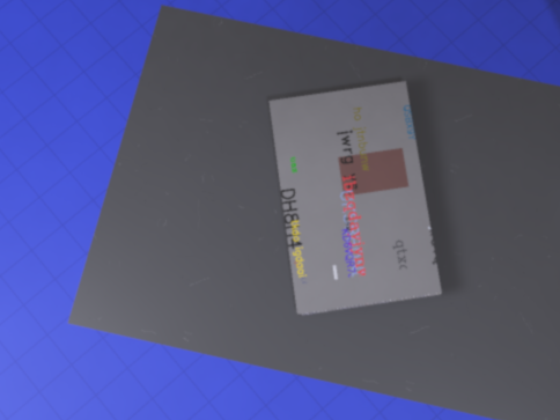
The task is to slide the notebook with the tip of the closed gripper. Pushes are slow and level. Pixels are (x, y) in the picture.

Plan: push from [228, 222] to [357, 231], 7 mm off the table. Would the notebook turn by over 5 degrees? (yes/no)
yes
